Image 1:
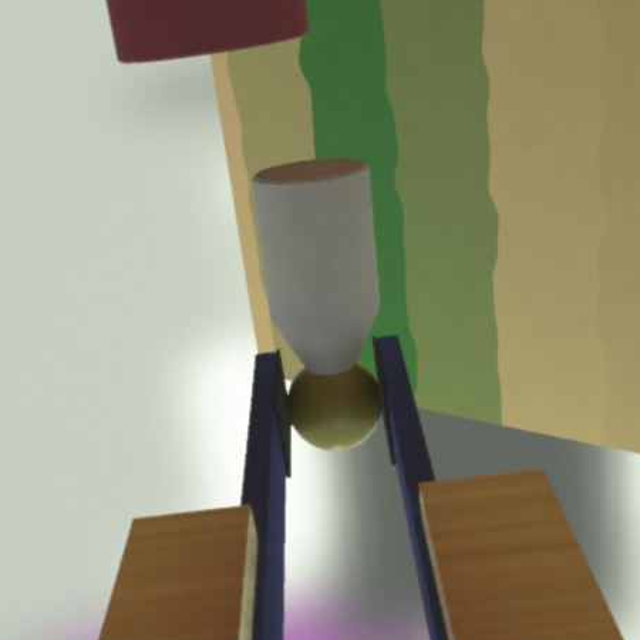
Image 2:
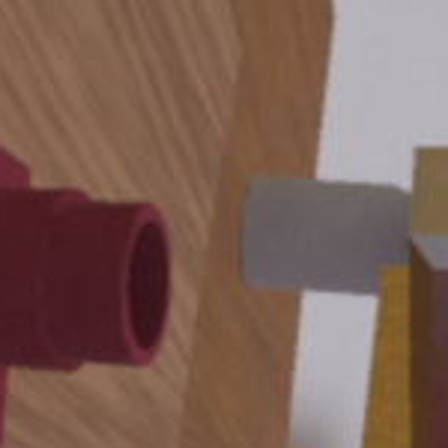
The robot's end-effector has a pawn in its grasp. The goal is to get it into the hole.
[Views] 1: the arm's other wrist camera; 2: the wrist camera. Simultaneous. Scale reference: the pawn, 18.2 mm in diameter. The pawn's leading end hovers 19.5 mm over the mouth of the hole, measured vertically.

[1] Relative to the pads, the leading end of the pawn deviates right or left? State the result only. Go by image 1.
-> right
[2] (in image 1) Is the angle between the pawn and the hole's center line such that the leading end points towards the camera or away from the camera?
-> away
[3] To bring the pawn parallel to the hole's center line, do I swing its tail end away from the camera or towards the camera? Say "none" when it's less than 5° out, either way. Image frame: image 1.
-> none
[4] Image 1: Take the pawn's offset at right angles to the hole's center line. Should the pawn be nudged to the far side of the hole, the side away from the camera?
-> Yes
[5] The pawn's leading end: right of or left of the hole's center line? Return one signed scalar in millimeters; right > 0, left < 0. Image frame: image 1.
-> 11.9
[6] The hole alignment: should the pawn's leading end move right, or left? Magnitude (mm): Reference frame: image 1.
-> 11.9 mm left
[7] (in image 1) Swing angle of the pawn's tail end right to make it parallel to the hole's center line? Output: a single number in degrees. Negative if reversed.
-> 1
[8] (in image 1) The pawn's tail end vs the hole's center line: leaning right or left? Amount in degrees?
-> 1° left
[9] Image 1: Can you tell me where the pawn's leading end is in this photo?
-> (309,168)
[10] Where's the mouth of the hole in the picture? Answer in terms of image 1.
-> (213,47)
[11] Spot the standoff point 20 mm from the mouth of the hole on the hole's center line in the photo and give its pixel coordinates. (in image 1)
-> (234,179)
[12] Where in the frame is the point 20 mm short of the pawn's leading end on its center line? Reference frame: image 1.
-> (322,291)
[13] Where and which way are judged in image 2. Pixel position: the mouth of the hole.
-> (149,285)
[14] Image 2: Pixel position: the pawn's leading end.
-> (251,231)
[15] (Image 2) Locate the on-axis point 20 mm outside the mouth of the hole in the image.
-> (260,290)
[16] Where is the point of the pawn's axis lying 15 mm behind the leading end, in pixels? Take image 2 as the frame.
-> (341,237)
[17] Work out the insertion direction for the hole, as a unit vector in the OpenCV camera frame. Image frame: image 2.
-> [-1.00, -0.03, 0.04]
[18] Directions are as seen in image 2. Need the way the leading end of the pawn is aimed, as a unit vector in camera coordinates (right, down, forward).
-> [-1.00, -0.07, 0.06]
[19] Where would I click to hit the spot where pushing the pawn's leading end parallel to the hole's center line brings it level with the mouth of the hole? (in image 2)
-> (138,226)
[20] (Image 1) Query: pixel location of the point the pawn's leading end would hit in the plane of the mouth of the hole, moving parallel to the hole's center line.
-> (293,36)
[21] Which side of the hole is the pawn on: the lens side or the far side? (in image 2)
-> the lens side
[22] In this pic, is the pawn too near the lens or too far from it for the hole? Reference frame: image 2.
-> Too near
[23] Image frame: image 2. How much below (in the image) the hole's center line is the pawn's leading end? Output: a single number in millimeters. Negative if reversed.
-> -9.9
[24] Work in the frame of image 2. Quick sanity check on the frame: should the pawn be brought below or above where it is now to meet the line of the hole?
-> Below
